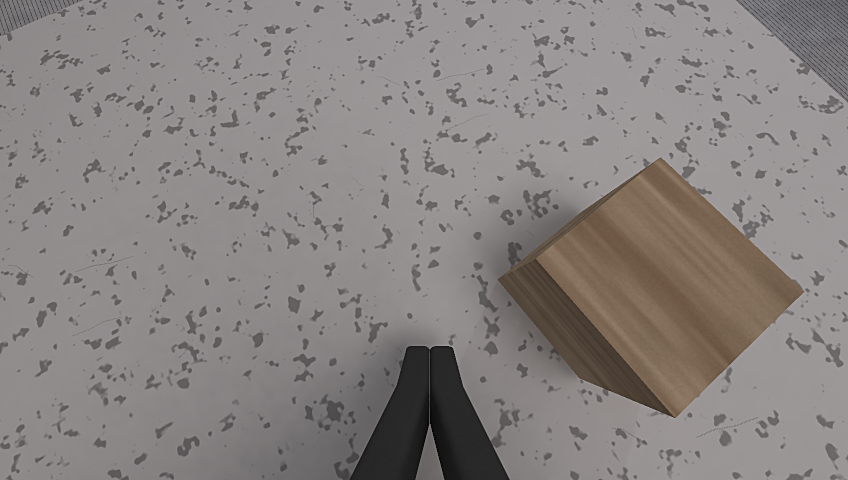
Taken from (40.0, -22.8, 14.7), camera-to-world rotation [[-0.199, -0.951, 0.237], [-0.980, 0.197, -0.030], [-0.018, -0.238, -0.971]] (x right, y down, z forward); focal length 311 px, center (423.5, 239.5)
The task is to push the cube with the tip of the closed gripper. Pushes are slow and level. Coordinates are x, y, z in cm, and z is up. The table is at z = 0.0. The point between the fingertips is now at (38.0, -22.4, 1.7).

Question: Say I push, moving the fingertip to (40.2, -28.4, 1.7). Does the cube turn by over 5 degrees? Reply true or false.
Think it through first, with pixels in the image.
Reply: The push goes from (429, 368) to (560, 282).
In the image, it goes mostly right.
The center of mass is at (614, 284). Projected to the push's height, it's at (600, 286).
The push's line passes above the center of mass.
Pushing right, above the center of mass, turns it clockwise.
Answer: true

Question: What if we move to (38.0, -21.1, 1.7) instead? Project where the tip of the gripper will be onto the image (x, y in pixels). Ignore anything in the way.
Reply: (397, 375)

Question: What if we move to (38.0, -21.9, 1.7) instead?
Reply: (418, 372)

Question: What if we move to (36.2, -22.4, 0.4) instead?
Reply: (438, 410)
